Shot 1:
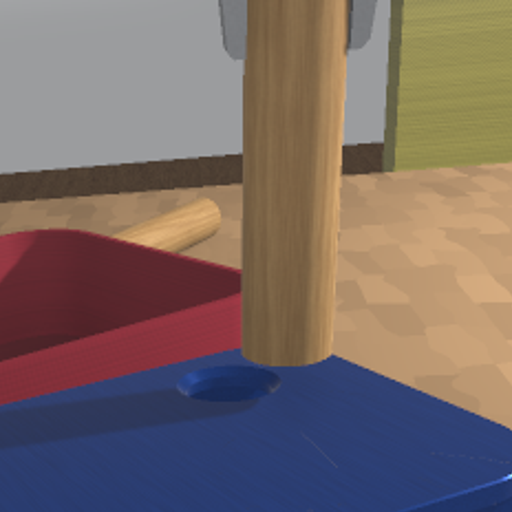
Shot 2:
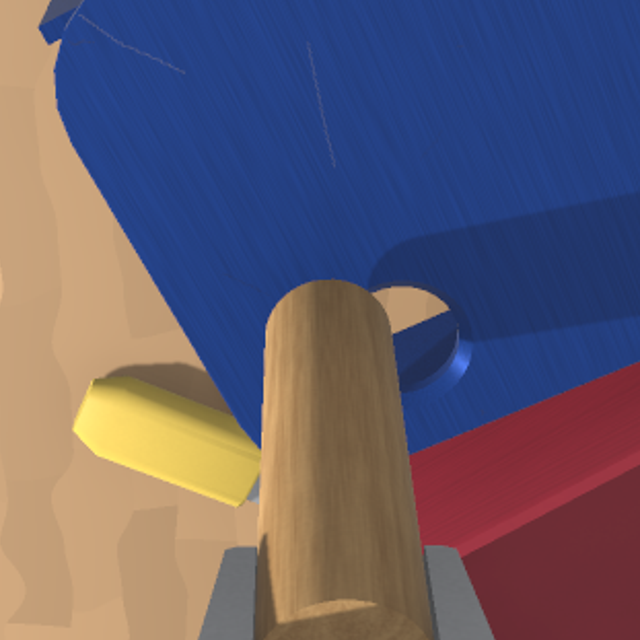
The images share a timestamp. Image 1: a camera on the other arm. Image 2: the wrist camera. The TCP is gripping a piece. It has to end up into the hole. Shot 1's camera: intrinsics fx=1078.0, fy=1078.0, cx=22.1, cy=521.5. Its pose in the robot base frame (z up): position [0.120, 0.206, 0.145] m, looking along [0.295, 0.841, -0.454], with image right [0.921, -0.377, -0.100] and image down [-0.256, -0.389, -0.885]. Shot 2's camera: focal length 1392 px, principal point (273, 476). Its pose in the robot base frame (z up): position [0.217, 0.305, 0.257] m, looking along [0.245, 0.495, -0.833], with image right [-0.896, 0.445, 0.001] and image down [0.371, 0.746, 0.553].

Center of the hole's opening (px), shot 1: (228, 383)
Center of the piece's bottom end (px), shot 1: (286, 350)
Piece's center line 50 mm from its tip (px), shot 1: (293, 113)
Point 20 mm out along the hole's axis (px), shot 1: (227, 298)
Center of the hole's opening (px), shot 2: (399, 347)
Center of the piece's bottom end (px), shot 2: (328, 337)
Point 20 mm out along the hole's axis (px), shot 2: (409, 409)
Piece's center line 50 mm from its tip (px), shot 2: (337, 514)
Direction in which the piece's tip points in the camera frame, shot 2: [0.01, -0.53, 0.85]
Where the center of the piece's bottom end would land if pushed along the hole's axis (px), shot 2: (326, 310)
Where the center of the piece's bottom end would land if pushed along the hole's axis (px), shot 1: (285, 389)
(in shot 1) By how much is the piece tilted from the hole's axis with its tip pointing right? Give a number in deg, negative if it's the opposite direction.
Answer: -1
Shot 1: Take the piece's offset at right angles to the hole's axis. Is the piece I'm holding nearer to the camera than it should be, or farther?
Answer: It's nearer than it should be.
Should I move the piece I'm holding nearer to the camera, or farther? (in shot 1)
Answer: I should move it farther.
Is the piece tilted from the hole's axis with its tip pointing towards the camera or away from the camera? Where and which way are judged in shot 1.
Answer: Away
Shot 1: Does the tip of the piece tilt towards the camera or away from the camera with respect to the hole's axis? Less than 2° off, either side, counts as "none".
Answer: none
